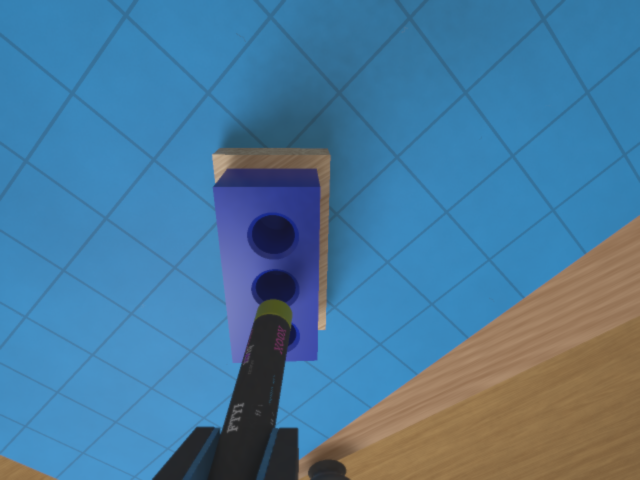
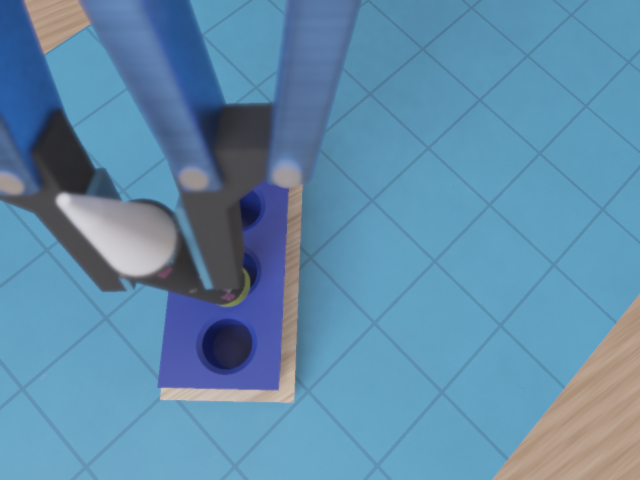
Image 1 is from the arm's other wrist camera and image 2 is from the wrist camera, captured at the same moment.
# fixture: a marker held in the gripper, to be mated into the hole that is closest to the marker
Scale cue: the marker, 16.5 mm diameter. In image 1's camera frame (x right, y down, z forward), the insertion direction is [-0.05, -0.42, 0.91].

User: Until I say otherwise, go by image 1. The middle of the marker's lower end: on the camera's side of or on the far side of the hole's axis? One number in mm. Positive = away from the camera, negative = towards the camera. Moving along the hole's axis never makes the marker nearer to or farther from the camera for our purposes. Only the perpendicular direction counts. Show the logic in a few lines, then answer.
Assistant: Image 1: leading end at (275, 312), hole at (275, 290)
Image 2: leading end at (228, 284), hole at (232, 271)
Let g be the gap along the axis, d the offset away from image 1's camera, and s the offset to the right in image 1
s ≈ 0.9 mm
In image 1 it looks 10.1 mm out along the axis: 0.54 g + 0.84 d = 10.1
In image 2 it looks -3.6 mm out along the axis: 0.22 g - 0.75 d - 0.62 s = -3.6
Solving: g = 8.5 mm, d = 6.6 mm
So: 6.6
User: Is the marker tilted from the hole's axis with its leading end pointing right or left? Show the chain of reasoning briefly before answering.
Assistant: Leading end at (275, 312)
50 mm back along its center line: (253, 409)
If it were straight, that would be at (266, 402)
The difference has a component of 11.9 px left
At about 3.01 px/mm, that's 11.9 / 3.01 = 4.0 mm
Its back end leans asin(4.0 / 50) = 5° that way, so its leading end points right
So: Right
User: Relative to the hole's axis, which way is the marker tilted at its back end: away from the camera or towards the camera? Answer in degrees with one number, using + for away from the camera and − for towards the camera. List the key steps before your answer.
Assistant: Leading end at (275, 312)
50 mm back along its center line: (253, 409)
If it were straight, that would be at (266, 402)
The difference has a component of 7.8 px away from the camera
At about 2.14 px/mm, that's 7.8 / 2.14 = 3.6 mm
Its back end leans asin(3.6 / 50) = 4° that way, so its leading end points towards the camera
So: 4
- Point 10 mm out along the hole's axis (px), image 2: (229, 266)
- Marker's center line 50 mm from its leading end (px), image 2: (189, 264)
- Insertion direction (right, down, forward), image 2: [-0.08, 0.26, 0.96]
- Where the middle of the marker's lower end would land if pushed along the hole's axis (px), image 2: (231, 288)
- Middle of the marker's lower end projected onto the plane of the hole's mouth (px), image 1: (276, 301)
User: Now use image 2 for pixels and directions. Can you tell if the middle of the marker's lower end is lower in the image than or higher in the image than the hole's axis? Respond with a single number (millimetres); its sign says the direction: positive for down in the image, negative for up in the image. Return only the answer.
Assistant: 6.6
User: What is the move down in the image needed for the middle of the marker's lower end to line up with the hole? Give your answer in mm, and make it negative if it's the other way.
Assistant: -6.6
